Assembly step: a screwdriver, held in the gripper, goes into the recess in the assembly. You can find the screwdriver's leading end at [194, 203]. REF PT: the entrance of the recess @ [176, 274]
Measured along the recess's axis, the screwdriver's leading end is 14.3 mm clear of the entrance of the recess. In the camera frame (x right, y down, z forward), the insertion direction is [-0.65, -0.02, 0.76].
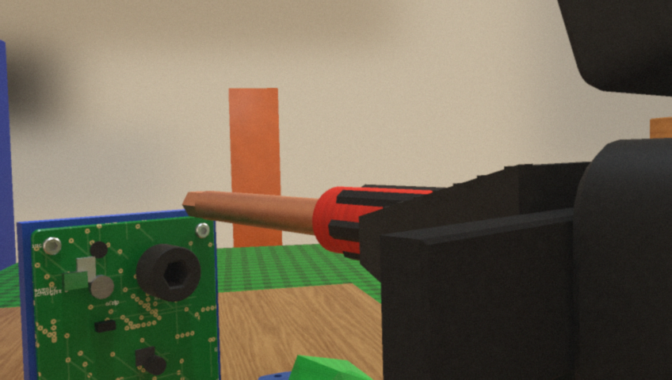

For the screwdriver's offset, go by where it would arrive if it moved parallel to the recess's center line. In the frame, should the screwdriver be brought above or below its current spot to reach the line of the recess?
Below
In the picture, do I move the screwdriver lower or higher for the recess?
Move it lower in the picture.
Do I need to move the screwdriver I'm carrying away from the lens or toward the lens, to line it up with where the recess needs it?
I need to move it away from the lens.
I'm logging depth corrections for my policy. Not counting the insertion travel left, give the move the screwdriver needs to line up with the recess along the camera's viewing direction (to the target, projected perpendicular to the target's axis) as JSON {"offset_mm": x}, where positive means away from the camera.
{"offset_mm": 6.5}
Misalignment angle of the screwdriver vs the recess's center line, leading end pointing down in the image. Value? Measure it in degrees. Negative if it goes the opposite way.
-1
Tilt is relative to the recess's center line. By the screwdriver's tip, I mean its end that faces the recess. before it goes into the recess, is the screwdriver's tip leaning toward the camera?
no
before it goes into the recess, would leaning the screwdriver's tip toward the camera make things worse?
no
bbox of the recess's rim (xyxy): [164, 261, 188, 287]
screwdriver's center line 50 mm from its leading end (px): [278, 212]
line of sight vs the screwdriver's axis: 26°
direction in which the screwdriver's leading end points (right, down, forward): [-0.62, -0.03, 0.79]
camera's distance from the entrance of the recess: 23.3 cm
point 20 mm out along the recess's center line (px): [205, 282]
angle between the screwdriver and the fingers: 2°
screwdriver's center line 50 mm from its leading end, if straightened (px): [284, 211]
